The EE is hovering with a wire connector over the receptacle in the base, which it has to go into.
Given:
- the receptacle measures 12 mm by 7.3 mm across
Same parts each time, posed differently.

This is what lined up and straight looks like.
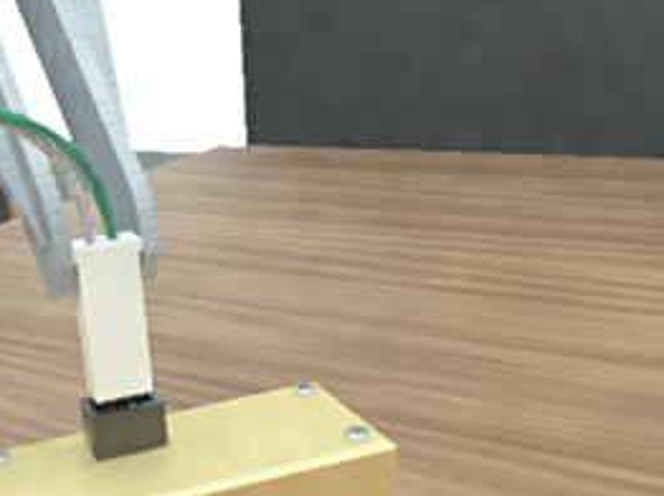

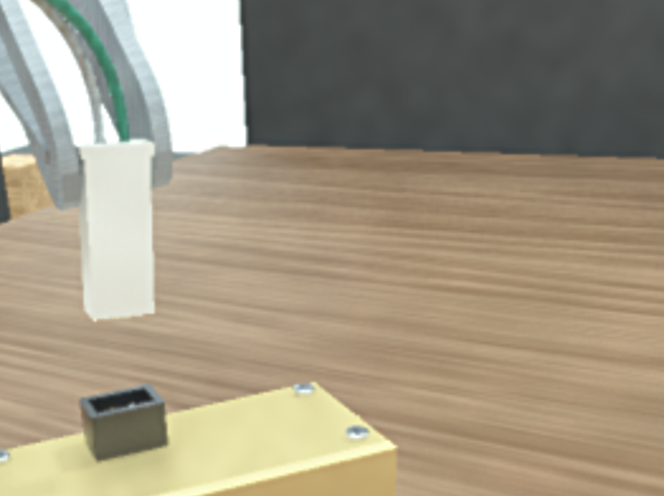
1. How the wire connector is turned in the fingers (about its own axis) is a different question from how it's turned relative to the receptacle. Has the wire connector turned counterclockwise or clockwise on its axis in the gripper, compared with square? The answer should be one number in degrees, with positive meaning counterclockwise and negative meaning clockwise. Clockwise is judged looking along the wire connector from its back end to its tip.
0
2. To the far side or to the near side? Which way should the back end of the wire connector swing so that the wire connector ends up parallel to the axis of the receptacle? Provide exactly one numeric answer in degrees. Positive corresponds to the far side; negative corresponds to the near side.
-3
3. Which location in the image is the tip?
(119, 313)

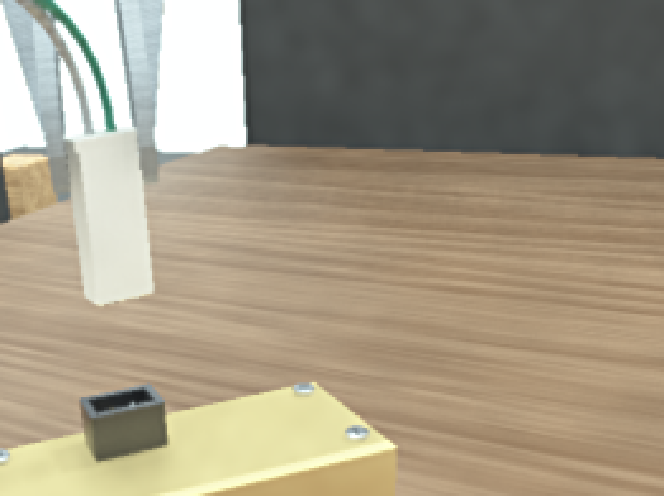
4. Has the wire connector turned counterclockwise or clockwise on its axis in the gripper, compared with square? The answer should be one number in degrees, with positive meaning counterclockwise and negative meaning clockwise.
22
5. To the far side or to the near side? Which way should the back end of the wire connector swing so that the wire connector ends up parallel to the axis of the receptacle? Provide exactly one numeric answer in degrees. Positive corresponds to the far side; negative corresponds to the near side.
0
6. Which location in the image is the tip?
(119, 296)

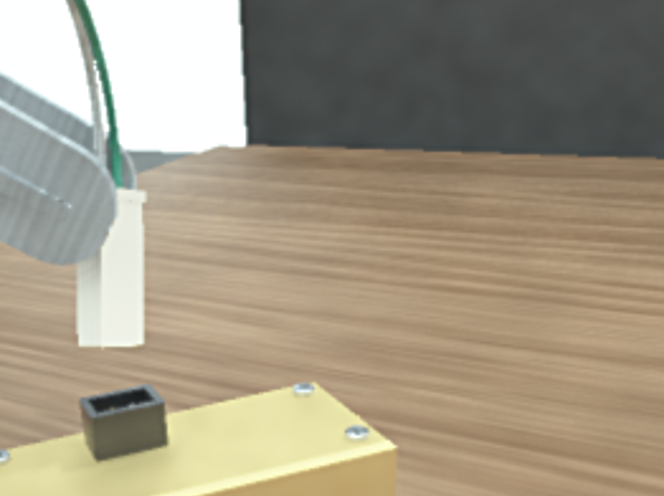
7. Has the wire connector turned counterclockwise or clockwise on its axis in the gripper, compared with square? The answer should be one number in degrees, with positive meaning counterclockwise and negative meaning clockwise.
-32
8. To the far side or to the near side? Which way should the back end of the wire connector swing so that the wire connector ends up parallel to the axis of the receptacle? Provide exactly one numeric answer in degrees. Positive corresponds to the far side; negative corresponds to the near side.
-19
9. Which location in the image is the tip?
(110, 346)

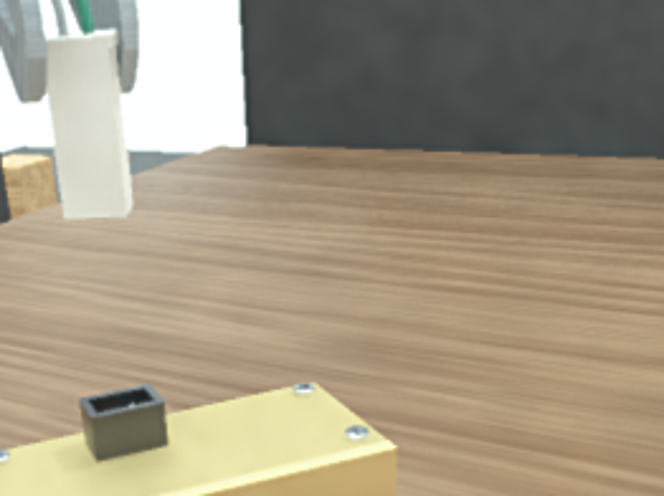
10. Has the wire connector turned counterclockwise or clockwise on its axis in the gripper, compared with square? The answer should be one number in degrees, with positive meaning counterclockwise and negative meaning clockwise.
-26
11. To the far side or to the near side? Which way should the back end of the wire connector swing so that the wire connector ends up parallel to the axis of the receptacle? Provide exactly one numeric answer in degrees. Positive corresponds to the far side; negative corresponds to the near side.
2
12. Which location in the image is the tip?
(99, 214)

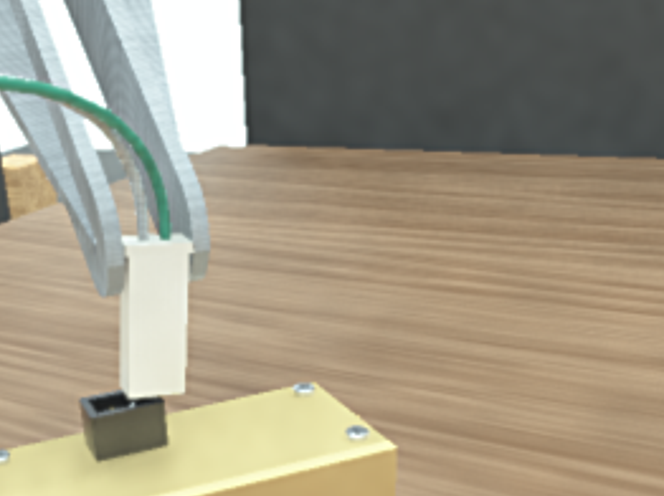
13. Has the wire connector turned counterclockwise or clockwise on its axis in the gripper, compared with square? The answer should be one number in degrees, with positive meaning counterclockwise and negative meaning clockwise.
0
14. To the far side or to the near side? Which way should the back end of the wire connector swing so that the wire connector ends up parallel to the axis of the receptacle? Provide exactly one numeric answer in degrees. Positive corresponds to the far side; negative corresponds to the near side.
-2
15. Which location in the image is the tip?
(152, 390)

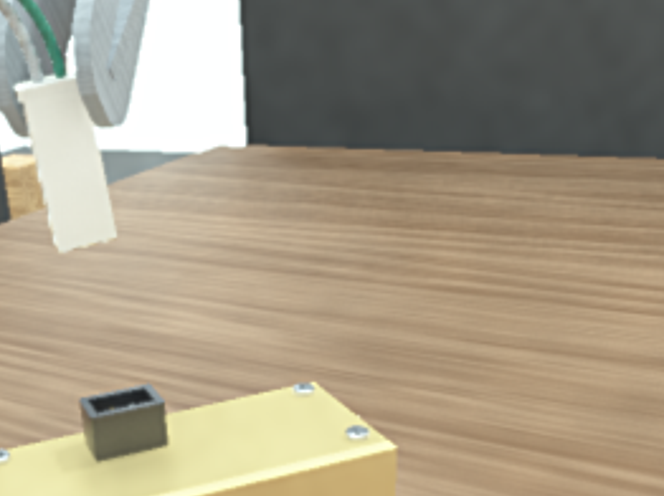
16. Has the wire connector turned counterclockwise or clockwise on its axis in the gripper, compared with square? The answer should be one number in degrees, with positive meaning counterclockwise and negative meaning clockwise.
28
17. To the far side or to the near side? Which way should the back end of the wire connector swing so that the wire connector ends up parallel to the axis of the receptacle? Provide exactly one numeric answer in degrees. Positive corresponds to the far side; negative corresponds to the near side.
3
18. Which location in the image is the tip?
(85, 241)

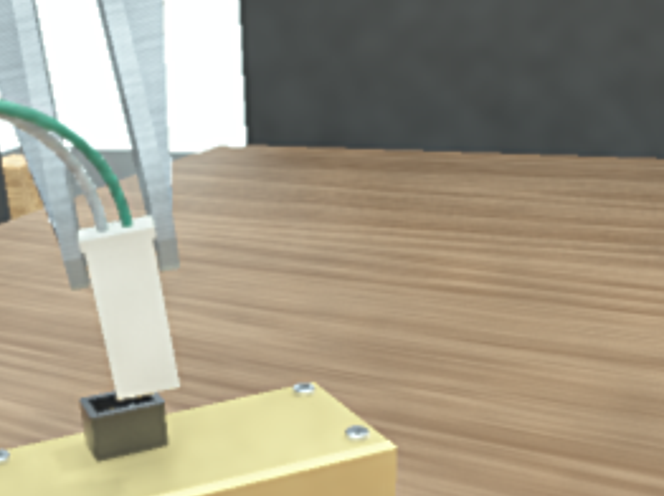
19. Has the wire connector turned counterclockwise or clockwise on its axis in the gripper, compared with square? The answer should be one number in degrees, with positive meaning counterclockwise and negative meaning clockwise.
-2
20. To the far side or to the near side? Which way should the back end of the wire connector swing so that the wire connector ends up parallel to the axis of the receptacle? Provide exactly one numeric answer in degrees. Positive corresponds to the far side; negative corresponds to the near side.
1
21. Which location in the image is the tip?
(148, 386)
